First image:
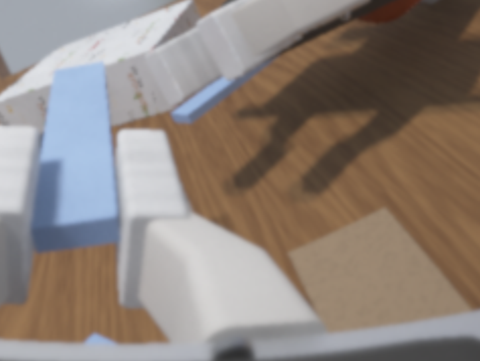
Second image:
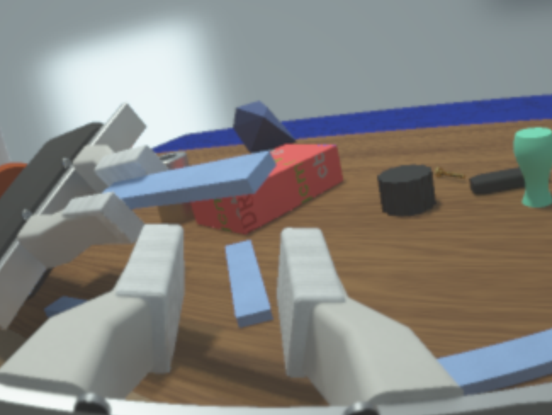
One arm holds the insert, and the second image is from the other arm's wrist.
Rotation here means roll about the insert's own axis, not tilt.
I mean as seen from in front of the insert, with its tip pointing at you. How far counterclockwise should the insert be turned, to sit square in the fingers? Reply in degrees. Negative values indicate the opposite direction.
12.1

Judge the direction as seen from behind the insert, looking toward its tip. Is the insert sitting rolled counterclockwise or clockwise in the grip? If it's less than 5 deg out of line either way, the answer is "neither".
counterclockwise

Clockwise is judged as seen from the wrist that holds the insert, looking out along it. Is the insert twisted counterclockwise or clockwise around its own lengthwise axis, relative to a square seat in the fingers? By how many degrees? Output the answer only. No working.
counterclockwise, 12.1 deg

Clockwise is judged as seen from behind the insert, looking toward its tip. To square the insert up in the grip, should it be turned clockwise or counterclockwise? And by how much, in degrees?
clockwise, 12.1 deg
